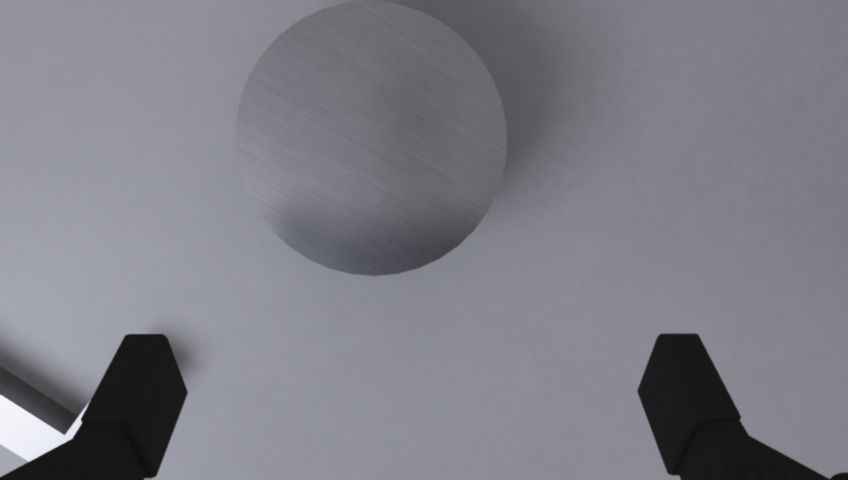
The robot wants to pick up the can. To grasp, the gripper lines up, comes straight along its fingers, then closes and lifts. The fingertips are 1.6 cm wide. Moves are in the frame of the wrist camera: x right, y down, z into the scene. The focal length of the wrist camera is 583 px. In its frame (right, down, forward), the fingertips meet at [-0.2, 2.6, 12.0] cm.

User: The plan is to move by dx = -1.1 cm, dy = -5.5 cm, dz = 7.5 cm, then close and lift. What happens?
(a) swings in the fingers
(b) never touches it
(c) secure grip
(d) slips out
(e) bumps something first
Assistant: c

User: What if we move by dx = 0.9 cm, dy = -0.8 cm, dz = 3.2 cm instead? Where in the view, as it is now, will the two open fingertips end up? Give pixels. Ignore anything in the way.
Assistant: [266, 307] and [635, 307]

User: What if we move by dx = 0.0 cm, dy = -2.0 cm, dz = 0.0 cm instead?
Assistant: [176, 267] and [643, 267]

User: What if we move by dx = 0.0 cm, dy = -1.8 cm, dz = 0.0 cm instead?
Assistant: [178, 278] and [646, 278]

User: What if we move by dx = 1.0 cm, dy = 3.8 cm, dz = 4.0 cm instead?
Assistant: [278, 471] and [628, 469]
